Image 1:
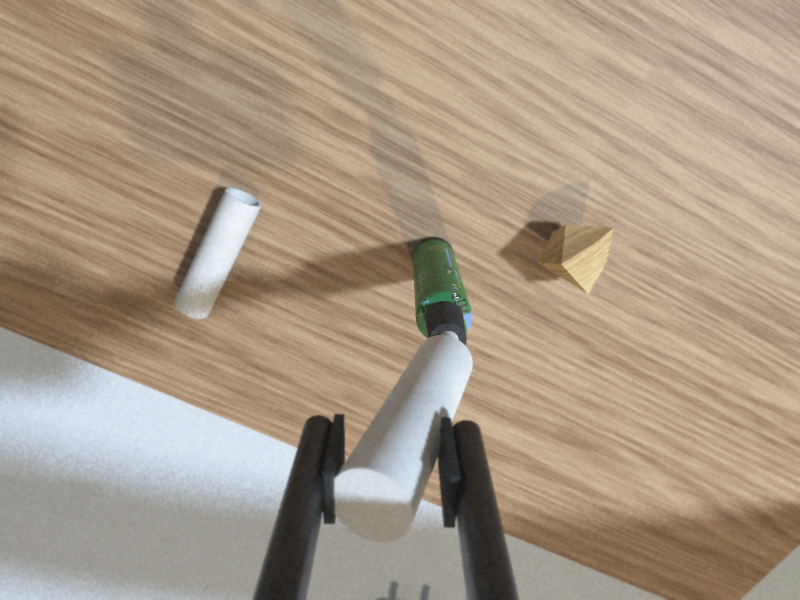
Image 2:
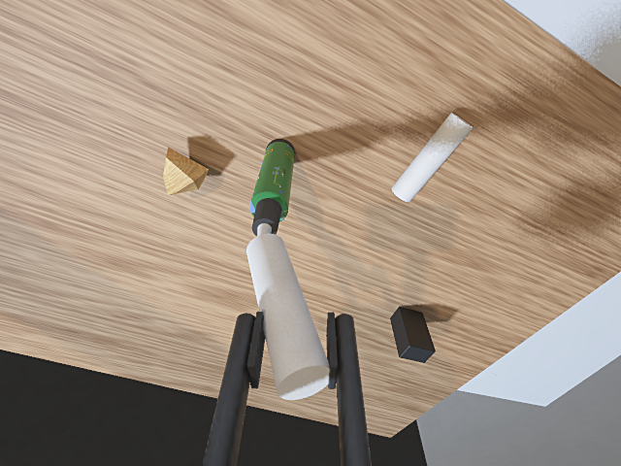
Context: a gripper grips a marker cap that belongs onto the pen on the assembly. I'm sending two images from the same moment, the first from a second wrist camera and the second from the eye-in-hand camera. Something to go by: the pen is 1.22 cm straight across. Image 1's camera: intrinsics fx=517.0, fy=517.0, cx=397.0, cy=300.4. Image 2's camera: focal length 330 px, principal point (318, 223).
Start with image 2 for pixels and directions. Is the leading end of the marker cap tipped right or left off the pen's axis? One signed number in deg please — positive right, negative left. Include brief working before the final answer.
Leading end at (265, 248)
50 mm back along its center line: (298, 358)
If it were straight, that would be at (244, 364)
The difference has a component of 52.3 px right
At about 3.58 px/mm, that's 52.3 / 3.58 = 14.6 mm
Its back end leans asin(14.6 / 50) = 17° that way, so its leading end points left
=> -17

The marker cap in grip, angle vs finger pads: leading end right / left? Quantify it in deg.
Left, 17°

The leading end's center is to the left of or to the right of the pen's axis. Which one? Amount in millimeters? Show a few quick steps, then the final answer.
Leading end at (265, 248), pen at (261, 244)
Gap along the axis ≈ 2.3 mm
Pushed straight on, it lands at (266, 244)
Its miss has a component of 5.0 px right
Scale that way ≈ 2.5 px/mm
Offset = 5.0 / 2.5 = 2.0 mm
=> Right, 2.0 mm

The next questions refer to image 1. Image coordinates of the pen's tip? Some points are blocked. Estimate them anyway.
(451, 357)

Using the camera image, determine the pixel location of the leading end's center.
(444, 360)

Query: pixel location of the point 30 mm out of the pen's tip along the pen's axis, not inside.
(462, 422)

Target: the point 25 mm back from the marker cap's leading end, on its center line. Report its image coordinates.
(420, 408)

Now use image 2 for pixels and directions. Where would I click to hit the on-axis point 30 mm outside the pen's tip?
(249, 301)

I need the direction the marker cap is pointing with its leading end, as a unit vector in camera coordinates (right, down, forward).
[-0.31, -0.57, 0.77]

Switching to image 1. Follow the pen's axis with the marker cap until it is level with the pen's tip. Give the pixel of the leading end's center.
(444, 356)
